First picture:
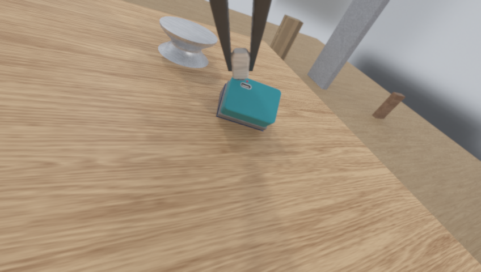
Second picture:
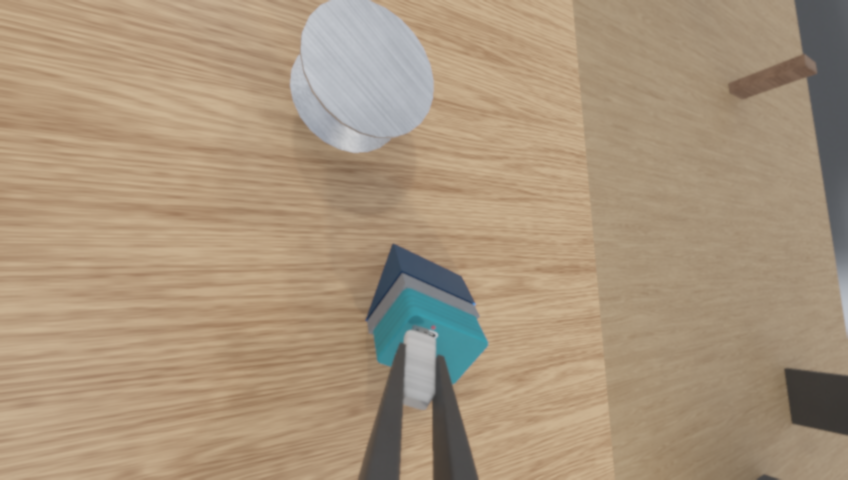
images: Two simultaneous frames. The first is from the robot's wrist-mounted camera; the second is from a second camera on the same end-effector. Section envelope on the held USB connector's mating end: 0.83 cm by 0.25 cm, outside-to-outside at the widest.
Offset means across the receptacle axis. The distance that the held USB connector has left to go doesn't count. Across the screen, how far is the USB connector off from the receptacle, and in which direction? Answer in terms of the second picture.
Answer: 2 mm to the left

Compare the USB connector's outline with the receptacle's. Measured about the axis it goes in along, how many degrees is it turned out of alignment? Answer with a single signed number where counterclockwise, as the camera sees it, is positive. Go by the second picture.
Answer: +15 degrees

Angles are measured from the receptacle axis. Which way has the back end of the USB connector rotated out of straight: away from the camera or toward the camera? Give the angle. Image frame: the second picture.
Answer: Toward the camera, 11°

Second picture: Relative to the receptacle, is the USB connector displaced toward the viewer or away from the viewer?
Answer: Toward the viewer

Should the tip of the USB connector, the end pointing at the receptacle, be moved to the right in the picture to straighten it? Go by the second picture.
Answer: No

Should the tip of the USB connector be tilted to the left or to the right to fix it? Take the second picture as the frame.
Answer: The tip should be tilted to the left.

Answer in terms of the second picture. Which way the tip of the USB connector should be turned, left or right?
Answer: It should be turned to the left.
